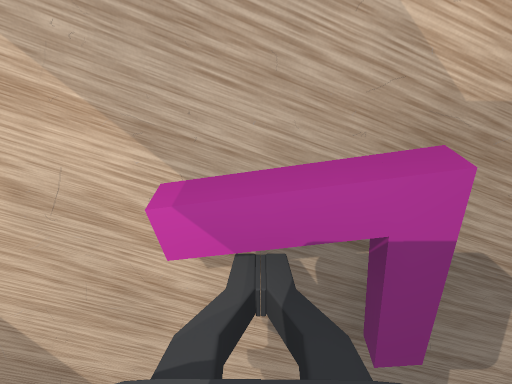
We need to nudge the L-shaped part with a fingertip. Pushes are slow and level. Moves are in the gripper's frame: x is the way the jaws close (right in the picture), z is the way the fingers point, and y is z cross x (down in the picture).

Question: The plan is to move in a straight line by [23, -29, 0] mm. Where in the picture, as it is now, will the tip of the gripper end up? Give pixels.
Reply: [328, 205]

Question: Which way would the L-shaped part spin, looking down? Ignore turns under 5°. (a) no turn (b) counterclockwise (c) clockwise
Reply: c
